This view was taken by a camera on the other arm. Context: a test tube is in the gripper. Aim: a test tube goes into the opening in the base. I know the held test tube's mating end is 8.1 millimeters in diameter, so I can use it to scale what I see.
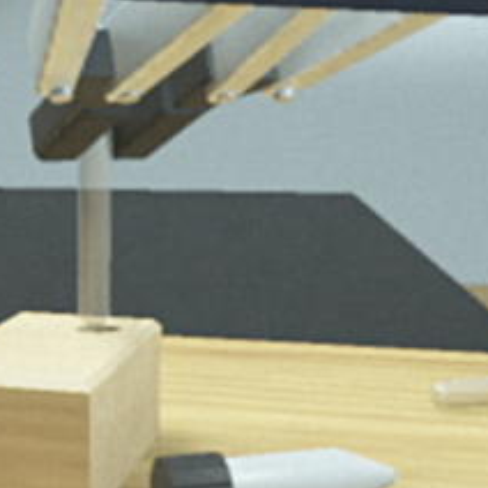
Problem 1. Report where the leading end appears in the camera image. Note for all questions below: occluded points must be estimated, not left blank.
(93, 325)

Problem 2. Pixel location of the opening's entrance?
(97, 328)

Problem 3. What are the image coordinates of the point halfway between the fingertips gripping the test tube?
(89, 136)

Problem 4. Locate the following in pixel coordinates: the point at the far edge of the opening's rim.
(97, 323)

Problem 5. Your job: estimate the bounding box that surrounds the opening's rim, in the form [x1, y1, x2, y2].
[76, 323, 119, 332]

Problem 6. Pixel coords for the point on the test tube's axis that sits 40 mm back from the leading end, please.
(94, 173)

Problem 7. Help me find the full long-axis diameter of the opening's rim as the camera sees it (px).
43 px

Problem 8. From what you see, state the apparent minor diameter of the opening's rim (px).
9 px

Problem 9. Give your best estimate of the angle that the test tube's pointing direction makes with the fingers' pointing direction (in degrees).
63°

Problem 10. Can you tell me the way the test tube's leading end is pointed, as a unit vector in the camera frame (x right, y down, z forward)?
[-0.02, 0.93, 0.38]

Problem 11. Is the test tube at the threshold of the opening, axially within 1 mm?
Yes

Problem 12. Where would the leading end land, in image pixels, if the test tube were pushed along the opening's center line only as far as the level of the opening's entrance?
(93, 326)

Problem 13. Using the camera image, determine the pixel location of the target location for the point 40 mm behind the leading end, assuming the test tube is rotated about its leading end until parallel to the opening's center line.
(93, 171)

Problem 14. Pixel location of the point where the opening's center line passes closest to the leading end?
(97, 327)

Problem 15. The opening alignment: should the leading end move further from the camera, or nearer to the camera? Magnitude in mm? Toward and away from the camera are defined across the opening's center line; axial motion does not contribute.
Hard to tell from this view: somewhere between 10.0 mm nearer and 2.0 mm further. I'd look again from closer, or from another side.

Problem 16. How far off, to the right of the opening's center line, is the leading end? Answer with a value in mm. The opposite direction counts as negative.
-1.1

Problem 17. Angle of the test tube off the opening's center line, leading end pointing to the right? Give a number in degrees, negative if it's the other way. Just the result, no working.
-1

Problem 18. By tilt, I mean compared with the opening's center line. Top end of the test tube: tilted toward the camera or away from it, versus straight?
Toward
